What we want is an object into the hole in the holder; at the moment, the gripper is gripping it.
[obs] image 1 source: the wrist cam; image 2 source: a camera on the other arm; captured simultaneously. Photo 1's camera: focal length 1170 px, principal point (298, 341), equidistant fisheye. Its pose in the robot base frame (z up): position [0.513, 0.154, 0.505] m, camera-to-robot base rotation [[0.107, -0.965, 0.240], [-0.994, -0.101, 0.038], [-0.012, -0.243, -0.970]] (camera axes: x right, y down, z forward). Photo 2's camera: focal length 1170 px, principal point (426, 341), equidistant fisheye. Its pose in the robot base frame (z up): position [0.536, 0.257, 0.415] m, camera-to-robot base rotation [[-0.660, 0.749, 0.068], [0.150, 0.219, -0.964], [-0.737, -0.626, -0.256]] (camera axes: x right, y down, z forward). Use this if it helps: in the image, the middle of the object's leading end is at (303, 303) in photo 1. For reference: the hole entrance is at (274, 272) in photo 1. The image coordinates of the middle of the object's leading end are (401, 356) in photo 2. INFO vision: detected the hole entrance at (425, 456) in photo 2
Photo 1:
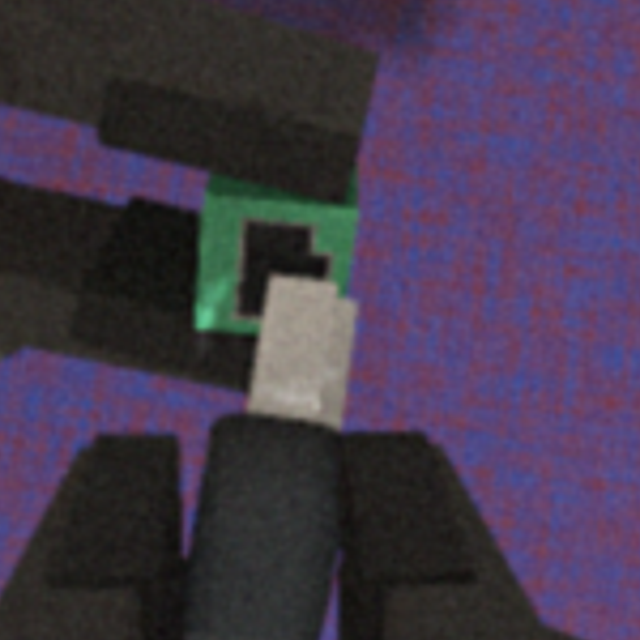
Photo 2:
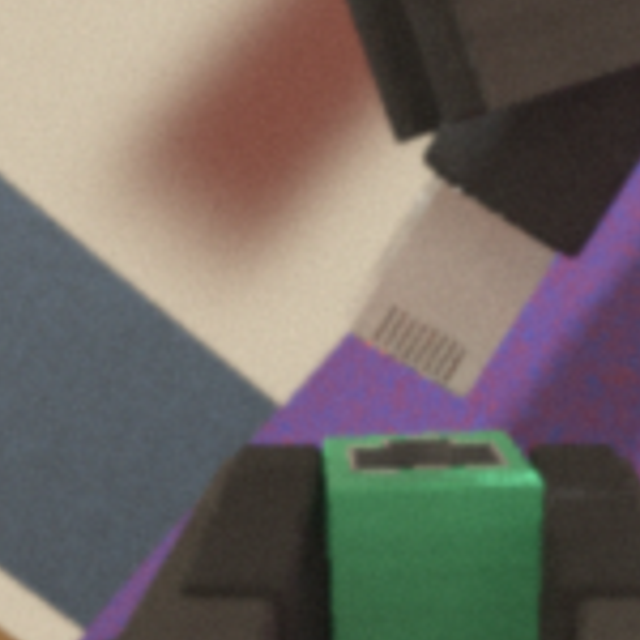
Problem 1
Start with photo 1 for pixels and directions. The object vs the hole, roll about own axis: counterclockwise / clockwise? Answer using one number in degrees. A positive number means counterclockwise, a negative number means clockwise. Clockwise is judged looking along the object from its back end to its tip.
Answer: 2

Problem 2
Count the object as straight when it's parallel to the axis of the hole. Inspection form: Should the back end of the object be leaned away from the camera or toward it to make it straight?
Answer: The back end should be leaned 33° toward the camera.

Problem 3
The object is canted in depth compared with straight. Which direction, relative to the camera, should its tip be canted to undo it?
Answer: Away from the camera

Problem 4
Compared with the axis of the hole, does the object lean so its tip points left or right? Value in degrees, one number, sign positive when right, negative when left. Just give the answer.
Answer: 4

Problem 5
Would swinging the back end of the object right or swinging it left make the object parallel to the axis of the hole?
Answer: right

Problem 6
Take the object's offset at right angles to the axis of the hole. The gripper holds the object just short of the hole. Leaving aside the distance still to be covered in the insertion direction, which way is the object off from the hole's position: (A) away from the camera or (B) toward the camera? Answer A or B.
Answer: B

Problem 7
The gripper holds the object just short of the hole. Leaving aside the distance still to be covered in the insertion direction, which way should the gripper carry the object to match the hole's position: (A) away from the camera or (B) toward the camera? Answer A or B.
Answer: A
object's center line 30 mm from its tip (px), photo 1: (258, 588)
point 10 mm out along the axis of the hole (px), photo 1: (269, 322)
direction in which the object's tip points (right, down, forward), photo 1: [0.14, -0.91, 0.39]
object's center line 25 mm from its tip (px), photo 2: (558, 113)
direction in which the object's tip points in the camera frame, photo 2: [-0.54, 0.83, 0.14]
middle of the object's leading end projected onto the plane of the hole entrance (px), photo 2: (403, 447)
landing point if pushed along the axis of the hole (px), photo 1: (305, 263)
